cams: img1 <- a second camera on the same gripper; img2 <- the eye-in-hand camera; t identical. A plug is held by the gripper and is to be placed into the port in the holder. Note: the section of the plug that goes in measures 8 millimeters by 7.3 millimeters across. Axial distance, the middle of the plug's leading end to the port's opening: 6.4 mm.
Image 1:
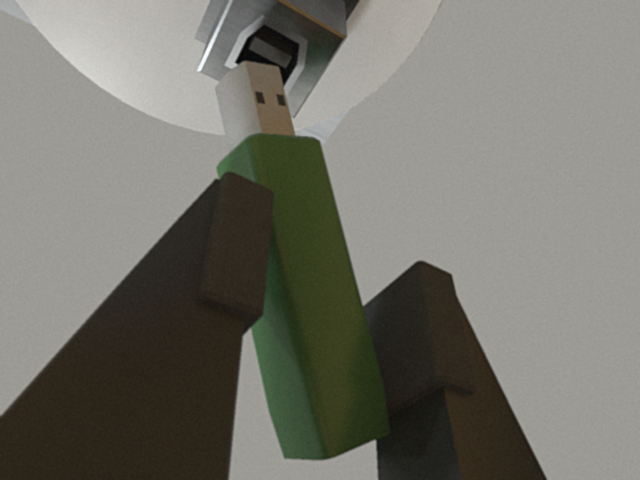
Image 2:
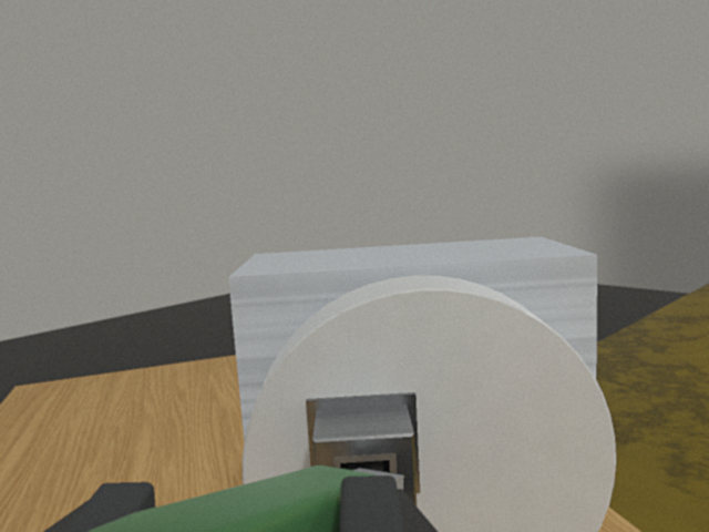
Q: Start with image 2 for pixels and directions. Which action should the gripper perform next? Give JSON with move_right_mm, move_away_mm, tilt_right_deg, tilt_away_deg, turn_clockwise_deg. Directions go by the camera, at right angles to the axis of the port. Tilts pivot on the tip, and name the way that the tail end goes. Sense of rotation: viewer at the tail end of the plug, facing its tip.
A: {"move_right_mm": -2.3, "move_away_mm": 1.2, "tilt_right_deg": 27, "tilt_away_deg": 22, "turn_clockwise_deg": -2}
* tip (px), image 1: (249, 76)
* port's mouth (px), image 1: (270, 55)
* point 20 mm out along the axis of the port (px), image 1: (260, 130)
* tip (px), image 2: (380, 494)
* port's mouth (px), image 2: (366, 482)
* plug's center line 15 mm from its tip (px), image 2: (334, 514)
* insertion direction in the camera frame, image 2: [-0.01, -0.16, 0.99]
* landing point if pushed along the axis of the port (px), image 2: (378, 474)
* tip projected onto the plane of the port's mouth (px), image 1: (253, 55)
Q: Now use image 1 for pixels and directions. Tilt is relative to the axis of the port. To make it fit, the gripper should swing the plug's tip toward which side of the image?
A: Right
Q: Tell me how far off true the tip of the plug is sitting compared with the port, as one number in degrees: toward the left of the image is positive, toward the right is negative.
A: 20°
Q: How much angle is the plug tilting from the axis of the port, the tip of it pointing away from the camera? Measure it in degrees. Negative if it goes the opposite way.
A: -29
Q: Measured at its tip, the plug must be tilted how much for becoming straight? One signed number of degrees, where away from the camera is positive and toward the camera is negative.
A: +29°
